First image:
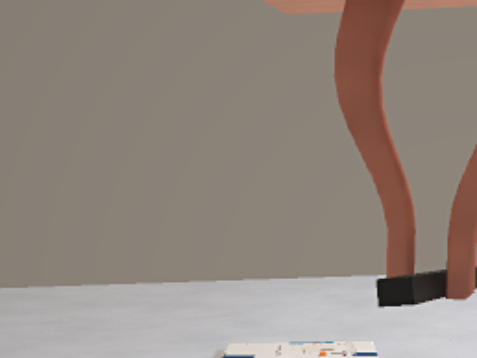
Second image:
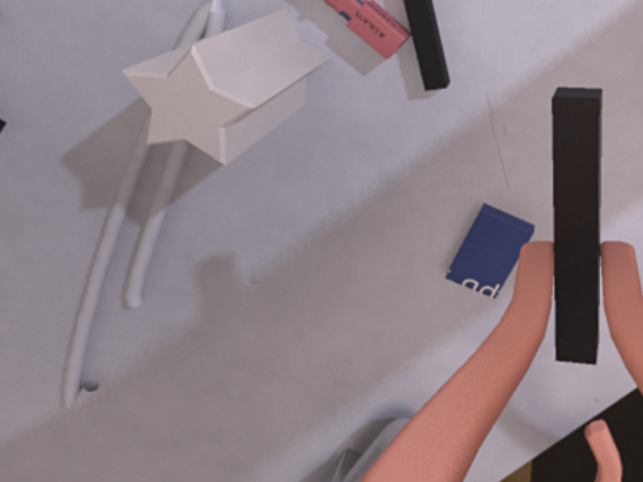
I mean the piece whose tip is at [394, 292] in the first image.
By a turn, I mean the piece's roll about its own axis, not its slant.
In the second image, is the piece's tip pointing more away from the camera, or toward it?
away
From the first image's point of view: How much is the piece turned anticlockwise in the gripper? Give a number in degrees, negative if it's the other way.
7
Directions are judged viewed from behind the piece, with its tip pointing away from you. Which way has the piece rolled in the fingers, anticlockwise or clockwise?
clockwise
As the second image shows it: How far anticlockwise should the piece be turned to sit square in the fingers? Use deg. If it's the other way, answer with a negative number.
7
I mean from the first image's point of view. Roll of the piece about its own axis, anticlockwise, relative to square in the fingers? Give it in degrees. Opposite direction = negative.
7
